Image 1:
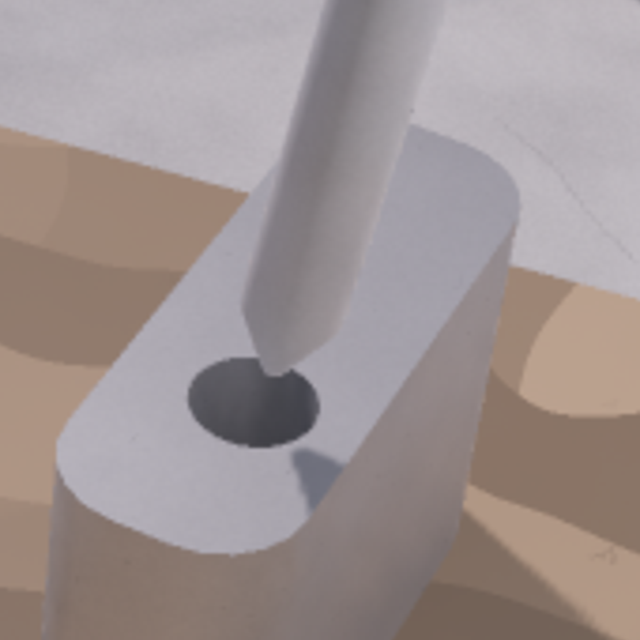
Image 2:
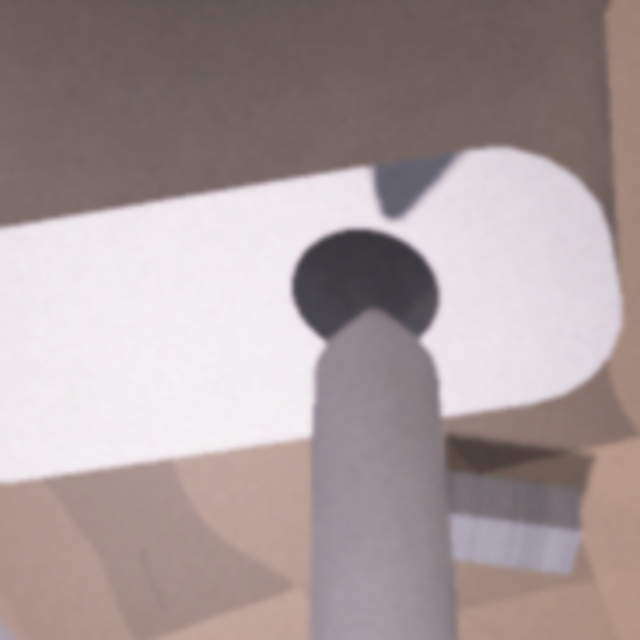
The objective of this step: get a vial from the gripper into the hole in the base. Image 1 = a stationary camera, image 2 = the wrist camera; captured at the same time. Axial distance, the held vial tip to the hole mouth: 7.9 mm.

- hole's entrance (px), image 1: [253, 401]
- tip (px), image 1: [274, 366]
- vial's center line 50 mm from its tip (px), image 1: [373, 42]
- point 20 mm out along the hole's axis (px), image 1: [272, 263]
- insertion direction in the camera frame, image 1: [-0.11, 0.74, 0.67]
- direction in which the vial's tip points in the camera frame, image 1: [-0.20, 0.62, 0.76]
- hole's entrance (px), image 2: [365, 293]
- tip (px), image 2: [374, 323]
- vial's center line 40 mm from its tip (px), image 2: [382, 582]
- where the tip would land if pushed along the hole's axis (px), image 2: [377, 269]
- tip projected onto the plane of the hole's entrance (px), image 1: [266, 419]

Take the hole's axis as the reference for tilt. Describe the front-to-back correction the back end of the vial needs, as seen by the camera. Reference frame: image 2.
Leaning away from the camera

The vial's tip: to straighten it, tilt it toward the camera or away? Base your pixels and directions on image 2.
Toward, by 10°.

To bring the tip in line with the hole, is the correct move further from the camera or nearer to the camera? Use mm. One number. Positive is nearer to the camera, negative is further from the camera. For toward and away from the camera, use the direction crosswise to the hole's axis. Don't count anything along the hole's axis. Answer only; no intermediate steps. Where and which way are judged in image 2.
-2.9

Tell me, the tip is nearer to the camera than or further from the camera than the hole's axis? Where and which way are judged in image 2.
nearer

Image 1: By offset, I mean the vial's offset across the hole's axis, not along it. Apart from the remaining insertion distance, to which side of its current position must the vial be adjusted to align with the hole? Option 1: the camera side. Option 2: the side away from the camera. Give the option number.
2

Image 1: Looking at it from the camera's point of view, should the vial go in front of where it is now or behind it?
behind
